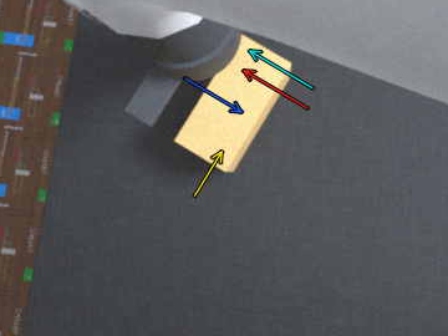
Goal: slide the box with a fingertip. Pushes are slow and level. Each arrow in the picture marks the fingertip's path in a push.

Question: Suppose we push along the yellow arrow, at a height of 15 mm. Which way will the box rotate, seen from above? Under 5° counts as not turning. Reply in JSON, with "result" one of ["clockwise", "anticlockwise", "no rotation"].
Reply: {"result": "no rotation"}
